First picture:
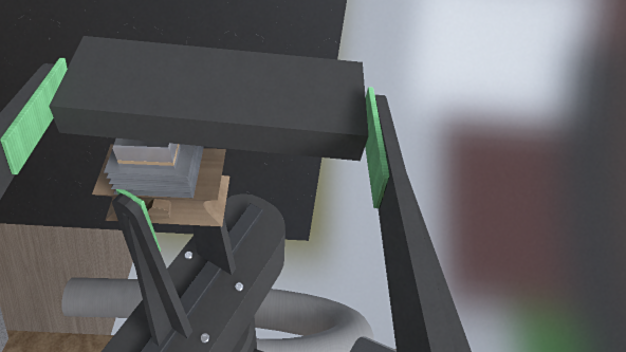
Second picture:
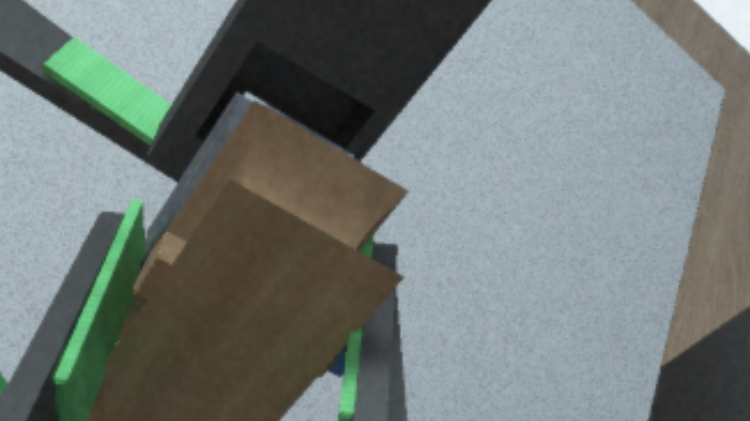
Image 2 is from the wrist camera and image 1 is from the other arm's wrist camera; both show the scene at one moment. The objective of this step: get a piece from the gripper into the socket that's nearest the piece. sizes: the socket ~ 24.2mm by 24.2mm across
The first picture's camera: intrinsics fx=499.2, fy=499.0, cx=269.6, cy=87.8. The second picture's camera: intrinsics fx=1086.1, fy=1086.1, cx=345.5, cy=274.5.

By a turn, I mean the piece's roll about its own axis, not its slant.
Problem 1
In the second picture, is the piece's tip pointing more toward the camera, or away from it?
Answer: Away
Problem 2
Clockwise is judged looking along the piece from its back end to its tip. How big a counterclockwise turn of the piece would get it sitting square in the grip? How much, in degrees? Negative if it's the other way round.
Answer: 28
